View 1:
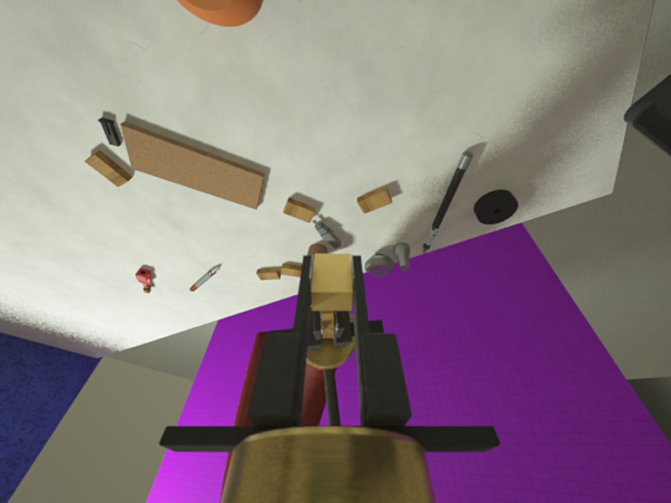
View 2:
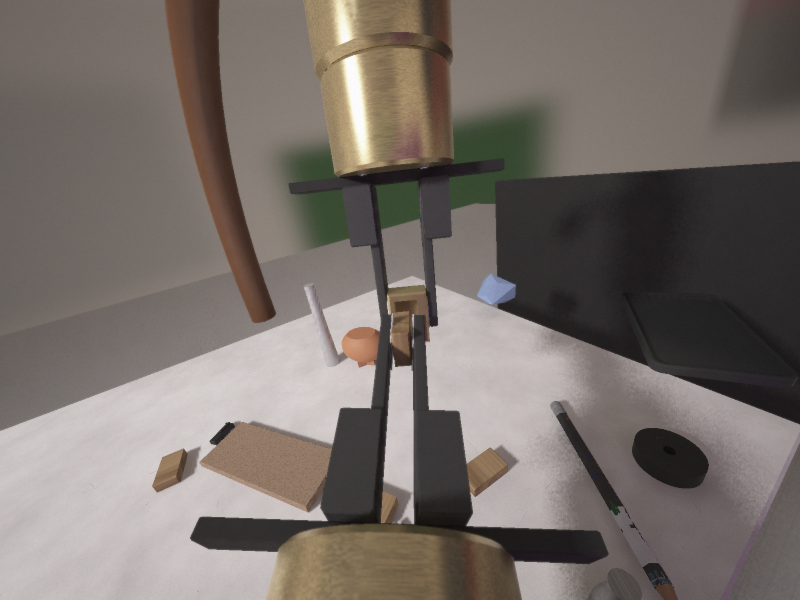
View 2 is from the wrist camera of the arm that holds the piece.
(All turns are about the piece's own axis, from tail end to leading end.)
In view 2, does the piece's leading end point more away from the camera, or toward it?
away

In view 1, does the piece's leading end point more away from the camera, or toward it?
toward

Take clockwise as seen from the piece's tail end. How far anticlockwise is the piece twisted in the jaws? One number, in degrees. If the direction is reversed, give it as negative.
+6.5
